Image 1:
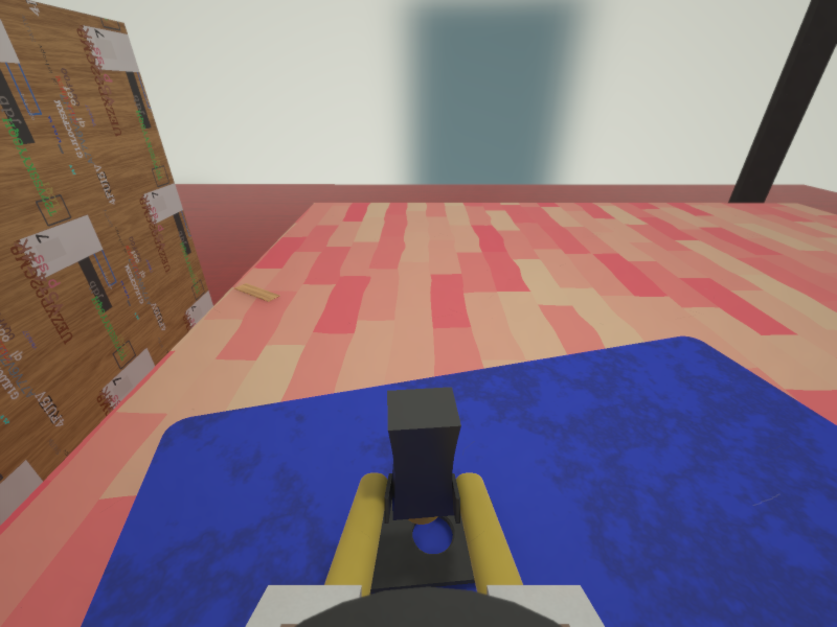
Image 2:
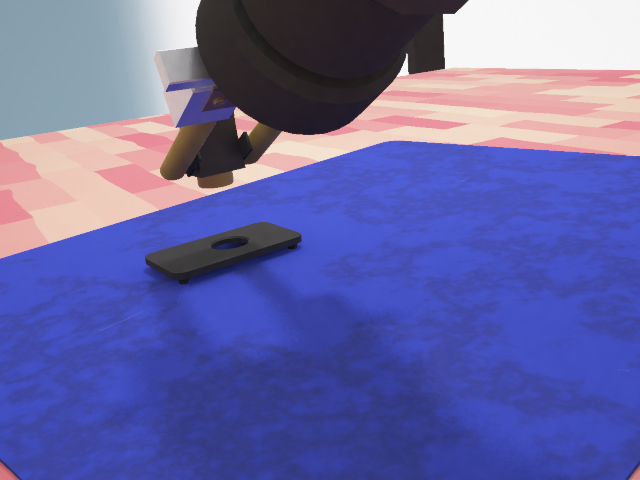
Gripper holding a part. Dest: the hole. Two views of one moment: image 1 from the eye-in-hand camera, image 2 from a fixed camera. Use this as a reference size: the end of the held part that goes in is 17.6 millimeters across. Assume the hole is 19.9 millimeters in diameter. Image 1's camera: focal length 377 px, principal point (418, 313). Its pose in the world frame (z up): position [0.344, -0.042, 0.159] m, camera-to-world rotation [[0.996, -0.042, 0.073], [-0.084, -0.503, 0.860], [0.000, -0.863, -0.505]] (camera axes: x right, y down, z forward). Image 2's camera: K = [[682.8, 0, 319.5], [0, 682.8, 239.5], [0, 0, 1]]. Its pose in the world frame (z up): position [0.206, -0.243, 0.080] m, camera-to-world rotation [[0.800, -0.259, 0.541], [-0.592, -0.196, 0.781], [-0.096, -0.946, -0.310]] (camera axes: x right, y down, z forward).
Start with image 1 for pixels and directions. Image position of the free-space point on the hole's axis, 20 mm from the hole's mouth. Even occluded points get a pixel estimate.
(433, 507)
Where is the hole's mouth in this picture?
(432, 531)
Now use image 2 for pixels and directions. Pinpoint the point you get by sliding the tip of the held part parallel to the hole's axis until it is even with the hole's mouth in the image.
(225, 248)
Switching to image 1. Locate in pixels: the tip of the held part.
(421, 505)
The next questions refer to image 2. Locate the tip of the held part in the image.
(216, 184)
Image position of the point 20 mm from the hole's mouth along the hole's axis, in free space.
(224, 205)
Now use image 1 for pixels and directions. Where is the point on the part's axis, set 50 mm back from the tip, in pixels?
(422, 421)
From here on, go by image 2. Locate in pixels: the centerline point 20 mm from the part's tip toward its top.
(210, 144)
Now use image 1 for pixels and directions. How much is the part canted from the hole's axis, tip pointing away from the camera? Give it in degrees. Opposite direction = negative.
0
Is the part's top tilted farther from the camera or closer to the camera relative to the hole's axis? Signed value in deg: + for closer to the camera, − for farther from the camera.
0
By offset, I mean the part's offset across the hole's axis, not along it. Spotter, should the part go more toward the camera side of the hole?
No
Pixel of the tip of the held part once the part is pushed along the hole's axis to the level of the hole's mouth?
(421, 548)
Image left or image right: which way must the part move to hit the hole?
Image right
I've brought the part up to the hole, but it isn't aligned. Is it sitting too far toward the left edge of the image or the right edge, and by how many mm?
The left edge, 5.4 mm
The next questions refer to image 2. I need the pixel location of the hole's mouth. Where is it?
(229, 242)
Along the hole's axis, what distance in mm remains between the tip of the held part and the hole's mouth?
33.6 mm
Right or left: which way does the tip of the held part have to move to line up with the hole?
right
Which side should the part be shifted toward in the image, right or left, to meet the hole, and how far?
Right, 2.4 mm
